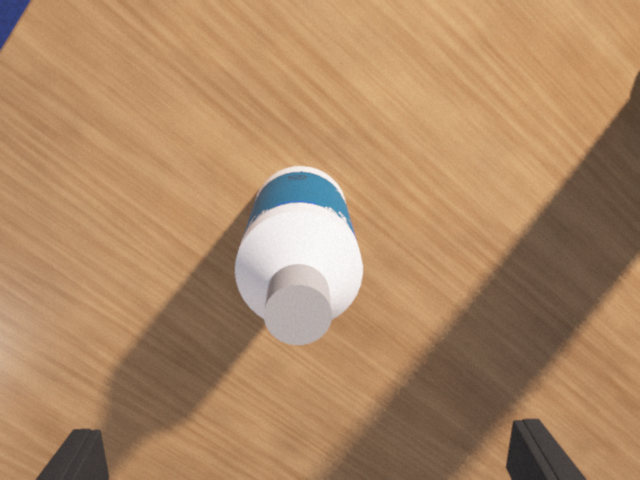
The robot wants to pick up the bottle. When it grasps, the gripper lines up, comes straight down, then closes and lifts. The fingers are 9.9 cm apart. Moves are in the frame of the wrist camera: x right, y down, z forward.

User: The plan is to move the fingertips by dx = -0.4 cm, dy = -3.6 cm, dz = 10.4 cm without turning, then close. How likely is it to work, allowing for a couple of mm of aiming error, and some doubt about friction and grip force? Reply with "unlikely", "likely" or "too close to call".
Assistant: likely

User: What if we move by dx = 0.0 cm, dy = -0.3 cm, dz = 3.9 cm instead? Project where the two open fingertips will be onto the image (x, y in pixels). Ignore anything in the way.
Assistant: (157, 393) and (463, 386)

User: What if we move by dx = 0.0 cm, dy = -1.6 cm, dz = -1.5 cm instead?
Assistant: (75, 409) and (534, 399)

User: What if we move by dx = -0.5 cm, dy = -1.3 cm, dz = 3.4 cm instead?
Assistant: (135, 366) and (452, 360)

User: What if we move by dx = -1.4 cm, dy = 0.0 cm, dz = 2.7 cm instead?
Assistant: (96, 415) and (428, 407)

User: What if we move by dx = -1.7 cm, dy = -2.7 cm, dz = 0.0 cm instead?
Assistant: (38, 343) and (441, 335)
